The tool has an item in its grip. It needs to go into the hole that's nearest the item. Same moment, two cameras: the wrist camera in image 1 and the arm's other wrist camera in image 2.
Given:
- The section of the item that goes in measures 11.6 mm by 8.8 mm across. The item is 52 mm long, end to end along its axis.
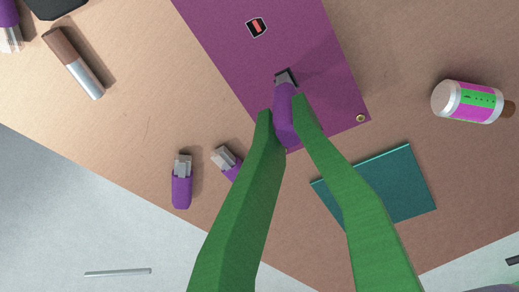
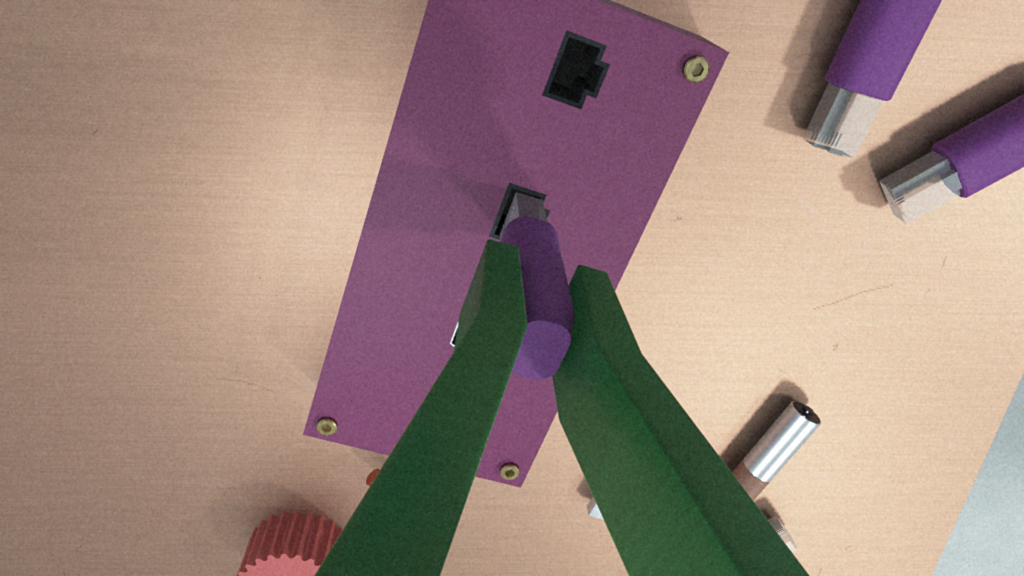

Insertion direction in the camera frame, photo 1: [-0.02, -0.65, 0.76]
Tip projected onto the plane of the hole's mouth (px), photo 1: (286, 81)
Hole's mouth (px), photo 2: (517, 216)
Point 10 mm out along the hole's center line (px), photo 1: (288, 90)
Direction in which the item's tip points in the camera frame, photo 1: [0.04, -0.61, 0.79]
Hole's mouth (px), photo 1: (287, 80)
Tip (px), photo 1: (286, 82)
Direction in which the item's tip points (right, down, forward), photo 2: [-0.05, -0.53, 0.84]

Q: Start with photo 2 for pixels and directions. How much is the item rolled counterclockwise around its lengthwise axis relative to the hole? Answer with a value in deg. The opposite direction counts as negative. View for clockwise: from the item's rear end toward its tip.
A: 1

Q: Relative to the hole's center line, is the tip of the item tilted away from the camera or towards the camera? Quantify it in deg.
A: Towards, 4°

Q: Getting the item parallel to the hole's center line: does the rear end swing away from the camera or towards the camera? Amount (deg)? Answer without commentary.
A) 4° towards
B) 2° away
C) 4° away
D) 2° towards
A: A
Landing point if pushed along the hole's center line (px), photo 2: (520, 216)
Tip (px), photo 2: (521, 217)
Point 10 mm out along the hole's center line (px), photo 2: (519, 233)

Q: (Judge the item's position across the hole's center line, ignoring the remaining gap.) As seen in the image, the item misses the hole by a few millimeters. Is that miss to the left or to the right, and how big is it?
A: To the right, 0.8 mm
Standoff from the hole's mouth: 0.0006 m
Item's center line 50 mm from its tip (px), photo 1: (288, 134)

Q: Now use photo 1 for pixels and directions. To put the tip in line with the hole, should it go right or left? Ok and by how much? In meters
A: Right, 0.0007 m

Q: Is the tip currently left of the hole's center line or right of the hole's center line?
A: Left
